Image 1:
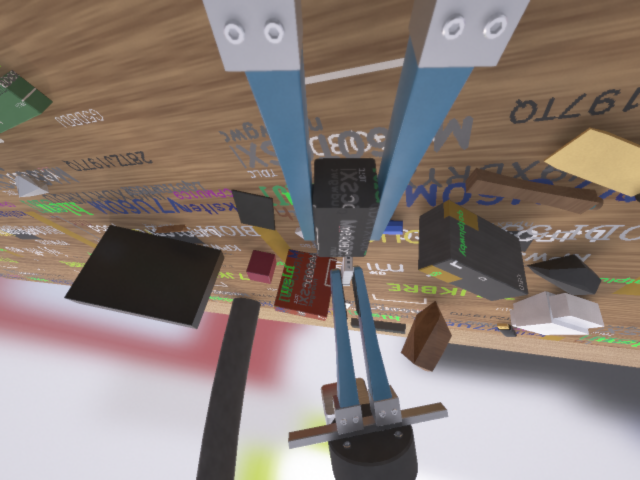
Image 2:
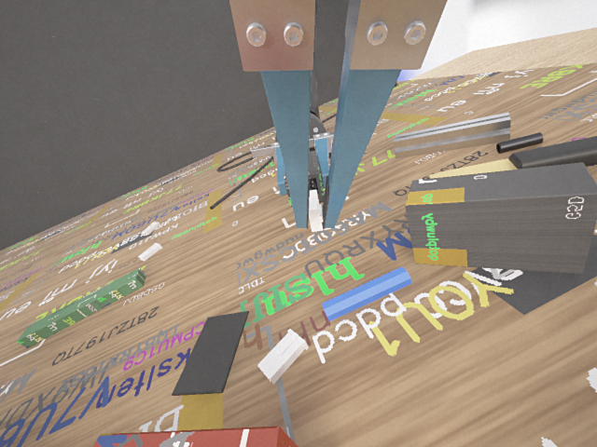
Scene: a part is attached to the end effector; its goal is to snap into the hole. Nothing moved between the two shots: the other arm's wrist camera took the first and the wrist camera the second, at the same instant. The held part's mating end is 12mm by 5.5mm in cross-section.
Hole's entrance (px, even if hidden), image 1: (352, 240)
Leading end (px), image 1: (348, 262)
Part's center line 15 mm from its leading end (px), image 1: (346, 271)
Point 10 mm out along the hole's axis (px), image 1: (350, 248)
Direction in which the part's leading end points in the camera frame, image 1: [0.00, -0.46, -0.89]
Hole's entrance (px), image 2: (313, 186)
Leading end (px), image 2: (313, 198)
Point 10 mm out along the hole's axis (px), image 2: (314, 193)
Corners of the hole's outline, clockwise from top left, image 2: (307, 179), (316, 177), (318, 194), (310, 195)
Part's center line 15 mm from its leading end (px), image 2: (314, 211)
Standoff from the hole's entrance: 23.8 mm
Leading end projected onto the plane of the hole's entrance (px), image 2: (311, 183)
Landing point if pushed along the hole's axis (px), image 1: (351, 244)
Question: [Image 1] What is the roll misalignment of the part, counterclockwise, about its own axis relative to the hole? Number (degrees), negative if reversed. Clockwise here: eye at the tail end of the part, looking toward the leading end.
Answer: 1.0
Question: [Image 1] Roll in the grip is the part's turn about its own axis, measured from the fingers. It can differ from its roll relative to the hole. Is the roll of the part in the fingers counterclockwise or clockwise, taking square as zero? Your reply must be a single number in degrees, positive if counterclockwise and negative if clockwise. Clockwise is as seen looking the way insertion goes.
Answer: 11.1
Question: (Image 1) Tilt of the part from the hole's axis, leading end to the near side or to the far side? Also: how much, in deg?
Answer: 0.5 degrees to the near side
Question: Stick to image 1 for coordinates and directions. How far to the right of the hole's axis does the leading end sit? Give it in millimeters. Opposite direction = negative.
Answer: -0.1
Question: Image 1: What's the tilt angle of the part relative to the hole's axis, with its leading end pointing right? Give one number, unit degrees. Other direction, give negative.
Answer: 1.4
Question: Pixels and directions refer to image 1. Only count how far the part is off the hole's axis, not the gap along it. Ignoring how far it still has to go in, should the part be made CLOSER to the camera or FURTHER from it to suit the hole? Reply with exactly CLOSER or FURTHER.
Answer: FURTHER
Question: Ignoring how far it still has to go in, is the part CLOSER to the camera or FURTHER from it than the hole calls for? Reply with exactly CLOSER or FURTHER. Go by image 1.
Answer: CLOSER
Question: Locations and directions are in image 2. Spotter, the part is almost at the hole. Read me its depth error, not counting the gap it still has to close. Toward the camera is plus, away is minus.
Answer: +2.7 mm
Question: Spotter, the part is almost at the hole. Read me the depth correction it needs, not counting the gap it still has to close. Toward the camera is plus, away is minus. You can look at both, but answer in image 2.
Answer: -2.7 mm
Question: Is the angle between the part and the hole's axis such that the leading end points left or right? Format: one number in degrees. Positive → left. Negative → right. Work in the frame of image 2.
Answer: -1.3
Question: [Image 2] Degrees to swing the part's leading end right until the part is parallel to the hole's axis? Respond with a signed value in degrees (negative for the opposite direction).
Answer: -1.3
